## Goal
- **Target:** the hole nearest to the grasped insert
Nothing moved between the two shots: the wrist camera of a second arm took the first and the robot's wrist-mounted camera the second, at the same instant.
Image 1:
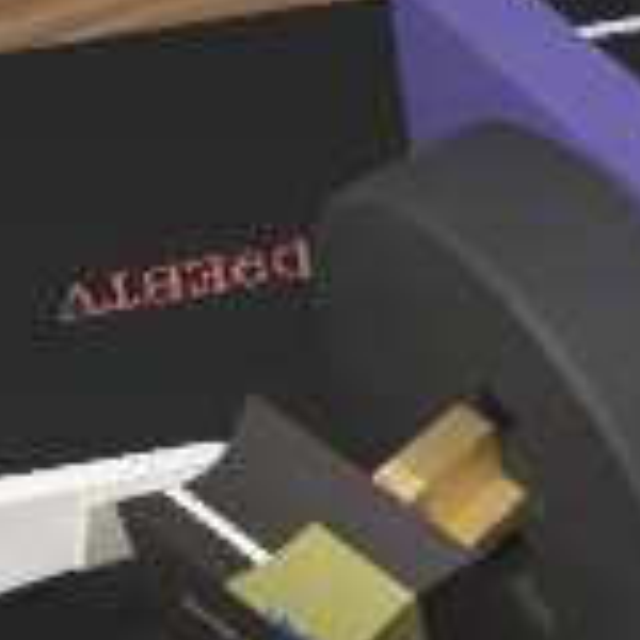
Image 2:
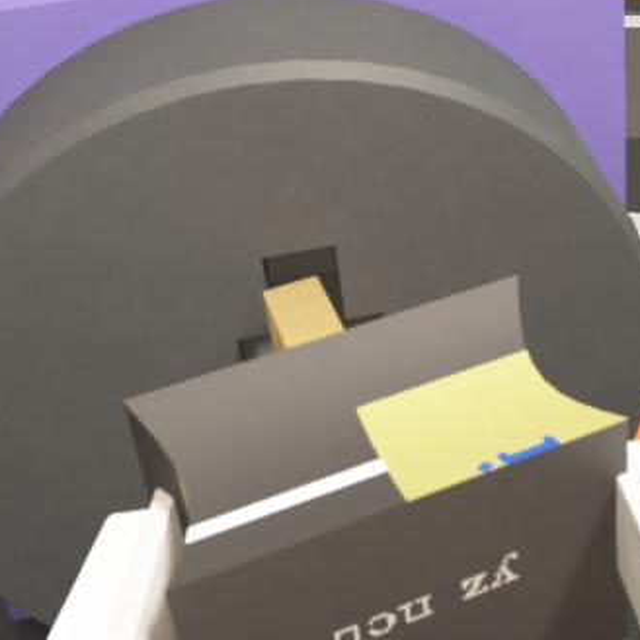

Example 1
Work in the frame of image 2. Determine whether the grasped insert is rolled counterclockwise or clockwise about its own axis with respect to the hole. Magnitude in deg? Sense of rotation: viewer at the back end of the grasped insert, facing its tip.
0°
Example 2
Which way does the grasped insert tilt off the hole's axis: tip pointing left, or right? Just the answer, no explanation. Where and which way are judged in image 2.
Left
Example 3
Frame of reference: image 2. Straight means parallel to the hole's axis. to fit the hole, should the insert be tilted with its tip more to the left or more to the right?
right
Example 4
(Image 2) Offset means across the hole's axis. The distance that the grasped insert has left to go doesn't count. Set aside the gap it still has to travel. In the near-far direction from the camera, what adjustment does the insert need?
Move it nearer the camera.
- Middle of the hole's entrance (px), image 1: (502, 444)
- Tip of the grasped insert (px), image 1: (482, 450)
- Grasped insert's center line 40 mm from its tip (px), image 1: (287, 622)
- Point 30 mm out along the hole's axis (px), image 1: (333, 545)
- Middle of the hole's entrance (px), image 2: (308, 312)
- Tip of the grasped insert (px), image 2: (297, 333)
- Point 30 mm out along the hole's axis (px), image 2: (332, 478)
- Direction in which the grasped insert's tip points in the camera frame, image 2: [-0.38, -0.41, 0.83]
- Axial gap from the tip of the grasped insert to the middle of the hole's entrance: 2.4 mm
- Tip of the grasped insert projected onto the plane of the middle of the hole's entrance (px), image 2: (296, 322)
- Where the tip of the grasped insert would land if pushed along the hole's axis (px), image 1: (495, 442)
